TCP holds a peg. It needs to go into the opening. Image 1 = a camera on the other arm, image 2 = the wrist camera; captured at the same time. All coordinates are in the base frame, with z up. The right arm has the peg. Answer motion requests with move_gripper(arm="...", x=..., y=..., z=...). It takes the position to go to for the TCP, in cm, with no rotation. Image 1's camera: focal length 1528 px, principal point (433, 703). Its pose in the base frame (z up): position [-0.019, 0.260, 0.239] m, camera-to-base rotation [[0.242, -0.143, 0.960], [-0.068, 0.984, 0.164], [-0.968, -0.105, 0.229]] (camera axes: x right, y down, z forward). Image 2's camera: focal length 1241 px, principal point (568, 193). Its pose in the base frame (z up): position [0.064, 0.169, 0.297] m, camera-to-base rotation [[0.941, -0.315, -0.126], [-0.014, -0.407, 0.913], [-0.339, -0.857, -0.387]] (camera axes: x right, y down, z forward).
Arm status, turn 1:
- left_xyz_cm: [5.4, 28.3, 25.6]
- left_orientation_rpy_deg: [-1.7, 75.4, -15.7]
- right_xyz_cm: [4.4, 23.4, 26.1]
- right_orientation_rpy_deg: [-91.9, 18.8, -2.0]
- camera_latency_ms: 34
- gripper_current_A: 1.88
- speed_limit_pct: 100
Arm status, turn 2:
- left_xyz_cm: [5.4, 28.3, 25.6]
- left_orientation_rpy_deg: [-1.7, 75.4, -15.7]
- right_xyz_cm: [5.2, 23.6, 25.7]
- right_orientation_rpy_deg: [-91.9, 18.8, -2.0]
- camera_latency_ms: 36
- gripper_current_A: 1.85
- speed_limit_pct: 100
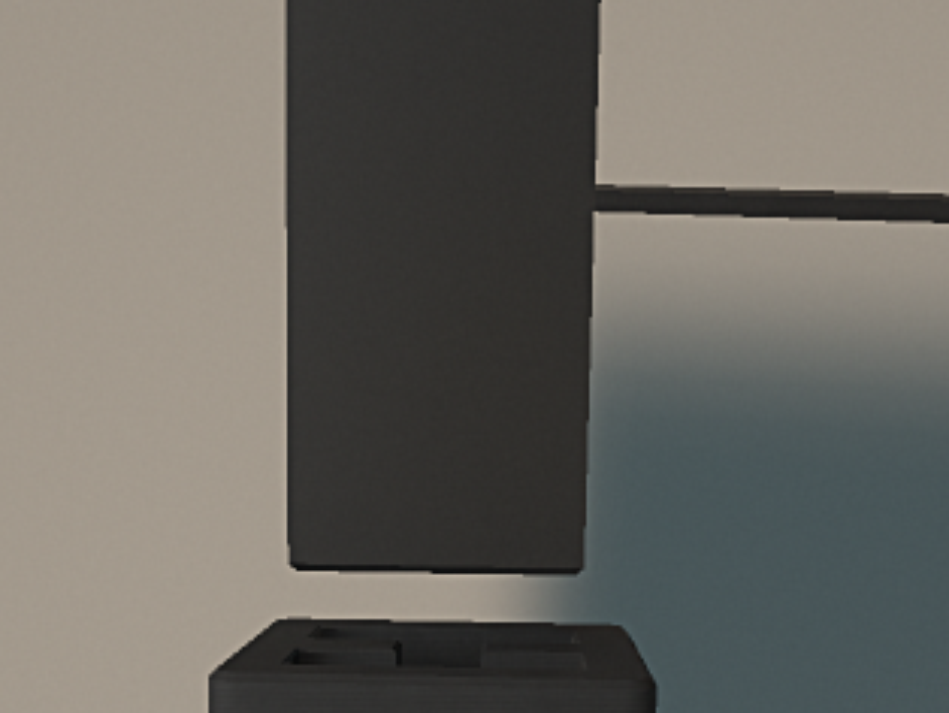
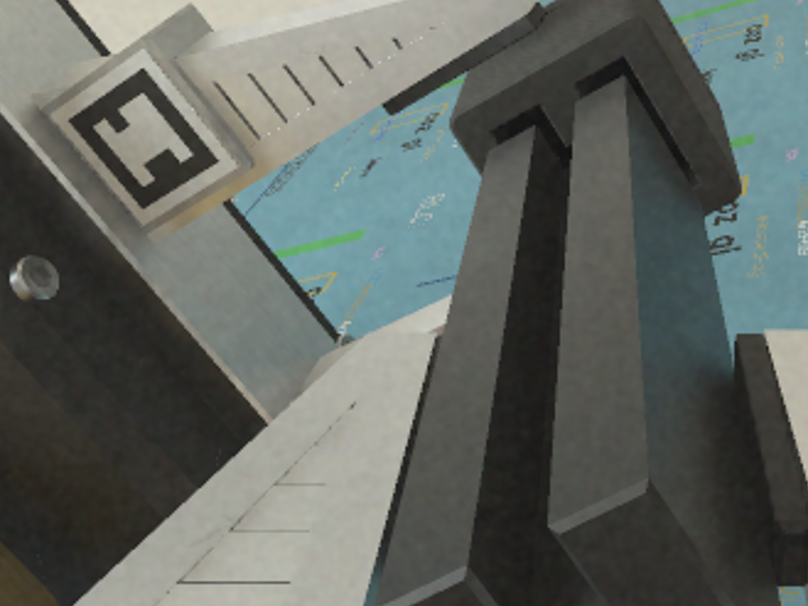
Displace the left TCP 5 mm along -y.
move_gripper(arm="left", x=5.4, y=27.8, z=25.6)
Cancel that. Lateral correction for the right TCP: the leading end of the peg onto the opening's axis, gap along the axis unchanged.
move_gripper(arm="right", x=5.2, y=23.6, z=25.7)
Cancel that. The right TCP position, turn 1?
[4.4, 23.4, 26.1]
